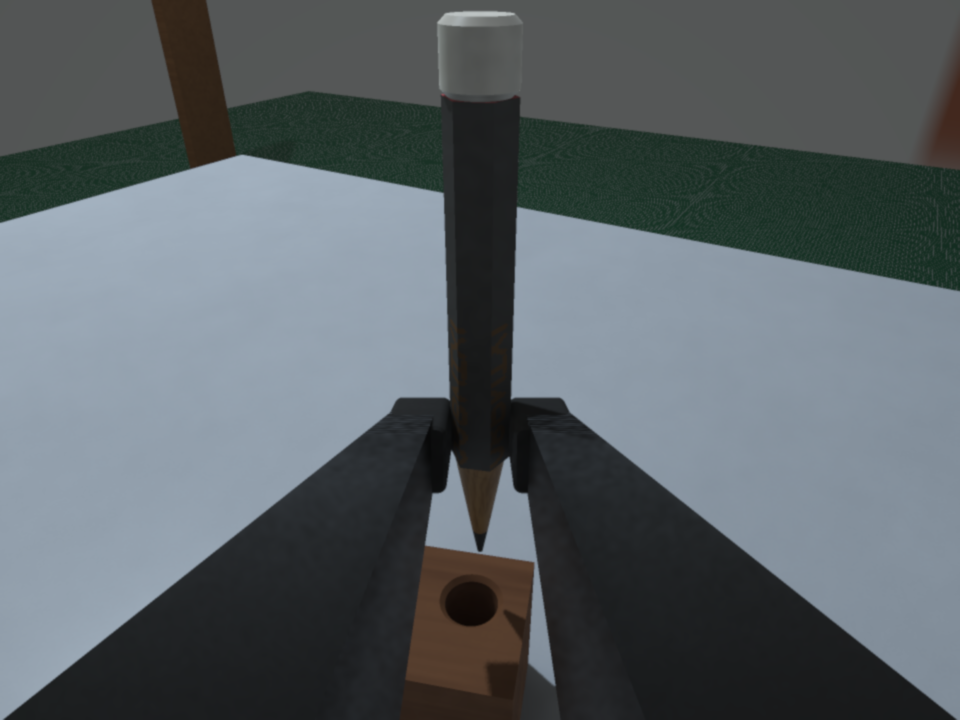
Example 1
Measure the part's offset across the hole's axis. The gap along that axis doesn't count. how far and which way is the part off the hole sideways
1.8 mm right
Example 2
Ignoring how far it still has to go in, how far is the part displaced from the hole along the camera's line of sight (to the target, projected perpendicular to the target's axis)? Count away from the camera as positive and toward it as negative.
+2.6 mm
